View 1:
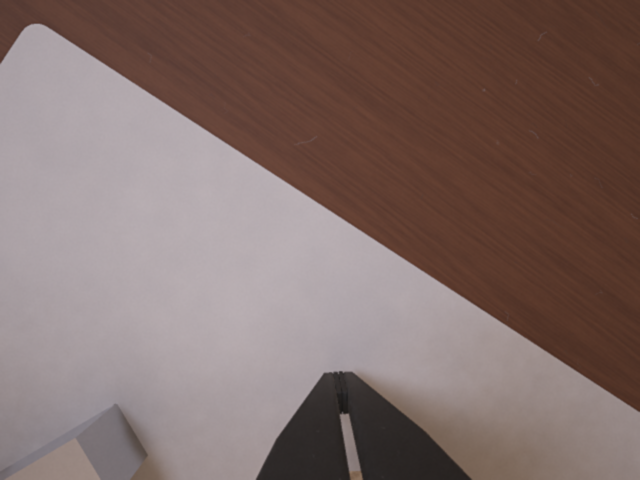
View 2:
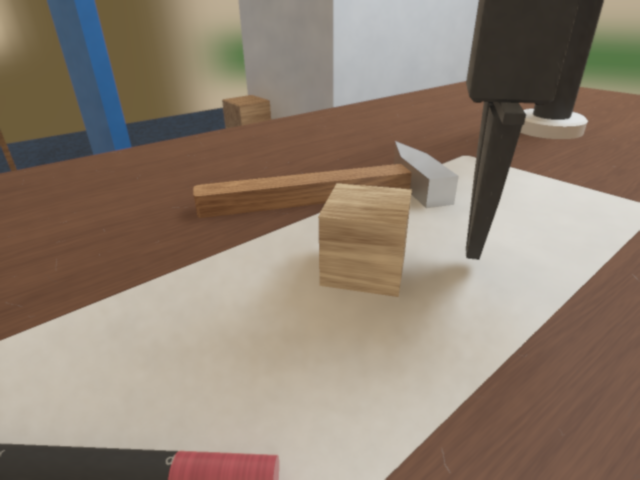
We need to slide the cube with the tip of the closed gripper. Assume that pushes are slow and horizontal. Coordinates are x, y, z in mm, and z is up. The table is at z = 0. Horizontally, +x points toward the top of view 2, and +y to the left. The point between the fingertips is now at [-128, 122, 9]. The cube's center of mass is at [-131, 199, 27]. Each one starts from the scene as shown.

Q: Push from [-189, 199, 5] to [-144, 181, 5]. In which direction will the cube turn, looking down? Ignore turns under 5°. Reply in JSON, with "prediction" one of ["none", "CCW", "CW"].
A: {"prediction": "CCW"}

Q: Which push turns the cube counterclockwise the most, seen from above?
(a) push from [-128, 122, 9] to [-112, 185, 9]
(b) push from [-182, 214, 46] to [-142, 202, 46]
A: (a)

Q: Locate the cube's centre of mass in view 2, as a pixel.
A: [366, 237]

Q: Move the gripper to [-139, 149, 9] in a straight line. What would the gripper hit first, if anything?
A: Nothing

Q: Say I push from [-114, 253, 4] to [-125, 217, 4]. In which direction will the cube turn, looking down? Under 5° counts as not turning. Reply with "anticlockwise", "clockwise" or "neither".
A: neither

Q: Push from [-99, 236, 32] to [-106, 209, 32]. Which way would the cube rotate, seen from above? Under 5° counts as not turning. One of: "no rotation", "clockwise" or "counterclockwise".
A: clockwise

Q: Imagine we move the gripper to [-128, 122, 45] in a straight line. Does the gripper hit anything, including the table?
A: No.

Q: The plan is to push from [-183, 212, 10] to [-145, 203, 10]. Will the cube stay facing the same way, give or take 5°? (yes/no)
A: yes

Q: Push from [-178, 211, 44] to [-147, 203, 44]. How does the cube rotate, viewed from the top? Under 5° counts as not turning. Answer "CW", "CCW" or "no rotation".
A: no rotation

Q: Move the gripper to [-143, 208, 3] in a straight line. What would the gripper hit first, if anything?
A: The cube

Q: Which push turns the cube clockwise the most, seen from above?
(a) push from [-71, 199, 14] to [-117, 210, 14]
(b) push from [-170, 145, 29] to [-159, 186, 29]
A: (b)

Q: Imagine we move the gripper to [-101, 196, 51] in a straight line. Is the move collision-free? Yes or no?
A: No
